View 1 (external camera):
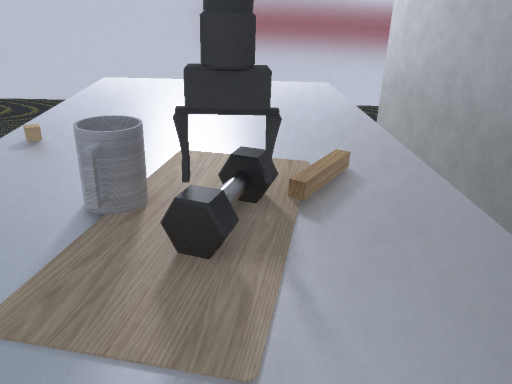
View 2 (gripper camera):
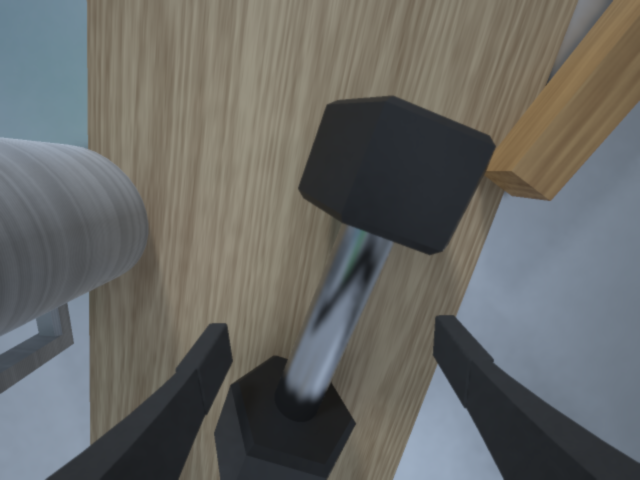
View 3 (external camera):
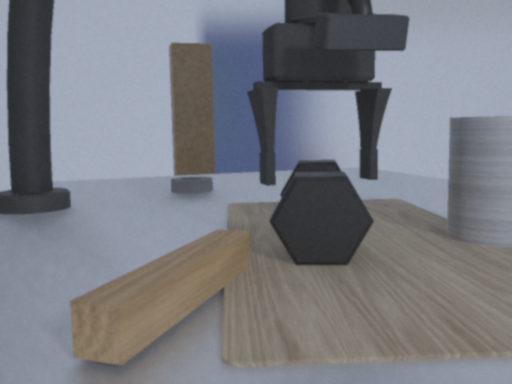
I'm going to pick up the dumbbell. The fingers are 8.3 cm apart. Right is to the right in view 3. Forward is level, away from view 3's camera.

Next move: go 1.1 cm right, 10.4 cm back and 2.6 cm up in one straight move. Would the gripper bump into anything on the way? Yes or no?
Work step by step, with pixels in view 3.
Path of the gripper's tip: [319, 181] to [357, 157]
Height above the table: 4.8 cm to 7.4 cm
Nothing is in the way.
Answer: No
